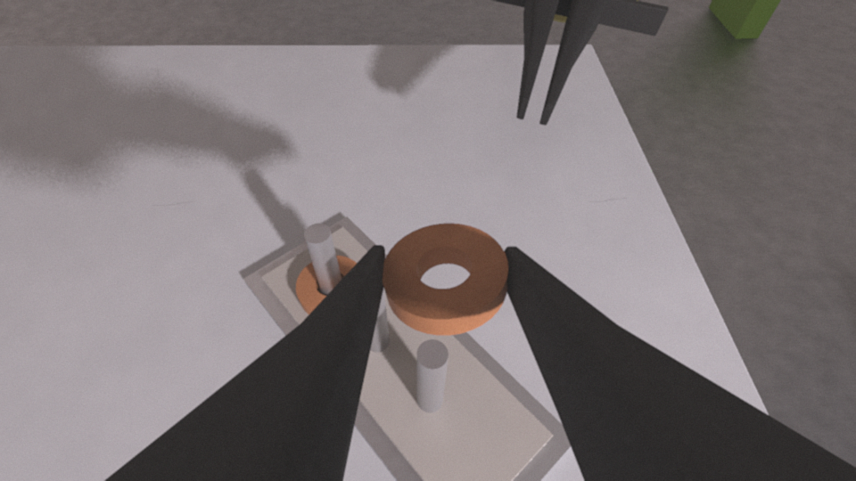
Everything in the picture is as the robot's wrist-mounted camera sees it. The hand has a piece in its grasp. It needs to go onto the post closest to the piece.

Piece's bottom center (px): (446, 283)
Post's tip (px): (432, 353)
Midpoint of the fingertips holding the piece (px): (444, 264)
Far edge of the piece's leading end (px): (449, 240)
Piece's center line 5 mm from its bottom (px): (444, 273)
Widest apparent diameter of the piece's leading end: 121 px
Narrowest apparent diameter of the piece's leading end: 95 px
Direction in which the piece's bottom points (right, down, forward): [0.11, 0.70, 0.71]
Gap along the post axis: 0.048 m
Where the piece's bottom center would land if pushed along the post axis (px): (440, 351)
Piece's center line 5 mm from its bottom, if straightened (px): (446, 274)
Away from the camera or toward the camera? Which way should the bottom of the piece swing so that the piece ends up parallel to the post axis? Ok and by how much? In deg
5° away
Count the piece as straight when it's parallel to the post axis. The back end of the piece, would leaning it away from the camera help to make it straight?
No
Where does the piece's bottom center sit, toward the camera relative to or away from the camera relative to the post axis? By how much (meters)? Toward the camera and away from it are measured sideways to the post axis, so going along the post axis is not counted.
0.001 m away
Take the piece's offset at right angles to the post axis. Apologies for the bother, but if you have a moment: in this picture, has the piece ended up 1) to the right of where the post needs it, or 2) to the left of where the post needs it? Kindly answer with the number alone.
1
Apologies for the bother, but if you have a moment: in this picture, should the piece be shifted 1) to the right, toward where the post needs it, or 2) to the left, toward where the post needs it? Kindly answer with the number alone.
2
